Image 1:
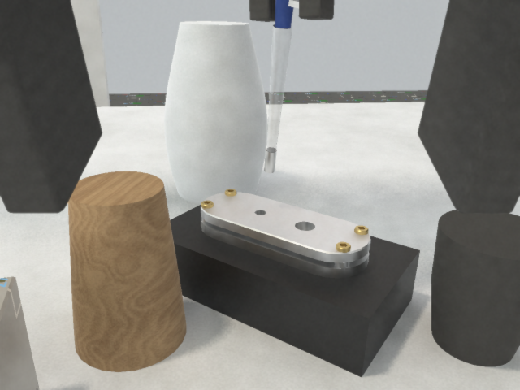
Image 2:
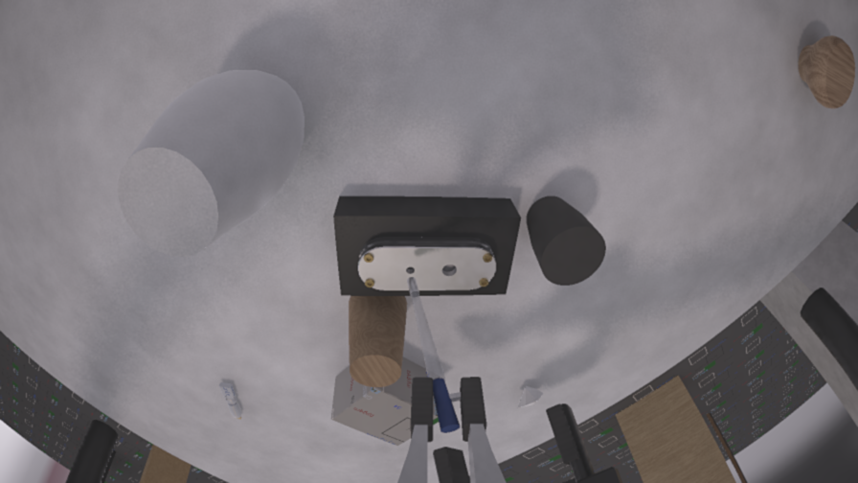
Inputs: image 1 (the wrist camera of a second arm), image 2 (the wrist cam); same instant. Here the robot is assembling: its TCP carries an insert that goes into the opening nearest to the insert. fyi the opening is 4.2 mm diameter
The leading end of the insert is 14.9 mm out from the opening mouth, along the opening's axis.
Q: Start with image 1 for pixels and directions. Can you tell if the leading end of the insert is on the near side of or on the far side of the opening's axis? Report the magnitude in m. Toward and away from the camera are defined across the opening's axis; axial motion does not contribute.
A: 0.0049 m to the far side

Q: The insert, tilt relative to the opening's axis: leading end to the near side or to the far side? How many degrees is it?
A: 11 deg to the far side

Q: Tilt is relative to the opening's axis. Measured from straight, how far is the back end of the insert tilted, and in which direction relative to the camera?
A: 11°, toward the camera

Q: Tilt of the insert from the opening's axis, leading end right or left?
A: Left
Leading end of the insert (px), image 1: (269, 170)
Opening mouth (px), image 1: (260, 212)
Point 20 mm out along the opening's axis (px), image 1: (261, 161)
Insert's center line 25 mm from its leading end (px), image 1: (275, 107)
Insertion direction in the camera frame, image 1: [-0.02, 0.92, 0.39]
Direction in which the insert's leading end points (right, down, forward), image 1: [-0.07, 0.83, 0.56]
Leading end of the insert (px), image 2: (411, 279)
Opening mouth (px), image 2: (410, 270)
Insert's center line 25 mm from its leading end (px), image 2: (422, 324)
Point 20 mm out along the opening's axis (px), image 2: (411, 297)
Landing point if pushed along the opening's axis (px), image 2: (410, 260)
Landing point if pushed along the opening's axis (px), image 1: (268, 207)

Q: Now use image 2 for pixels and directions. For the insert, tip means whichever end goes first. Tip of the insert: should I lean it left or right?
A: Right.
